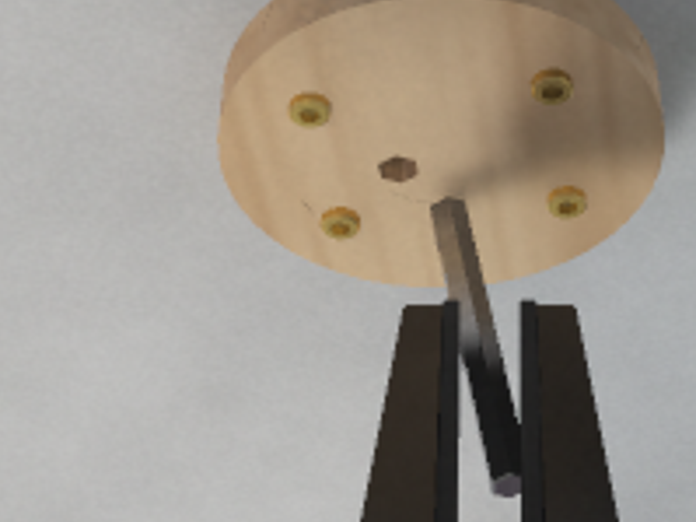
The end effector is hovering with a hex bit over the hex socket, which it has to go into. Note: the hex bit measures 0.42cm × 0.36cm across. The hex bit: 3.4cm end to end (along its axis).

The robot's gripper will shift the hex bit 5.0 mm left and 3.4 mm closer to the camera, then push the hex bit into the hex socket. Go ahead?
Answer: No. Swing the hex bit's tail end 9° left, pivoting on its tip. Twist it 7° counterclockwise, as seen from its tail end. Then make that move, and guide it straight in.
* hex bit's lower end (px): [447, 208]
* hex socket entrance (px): [398, 169]
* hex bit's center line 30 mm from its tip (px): [504, 454]
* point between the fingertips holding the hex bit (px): [489, 330]
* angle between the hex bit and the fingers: 16°
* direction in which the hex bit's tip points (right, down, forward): [-0.19, -0.68, 0.71]
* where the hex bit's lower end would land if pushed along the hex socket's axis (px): [447, 190]
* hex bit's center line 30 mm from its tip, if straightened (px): [451, 464]
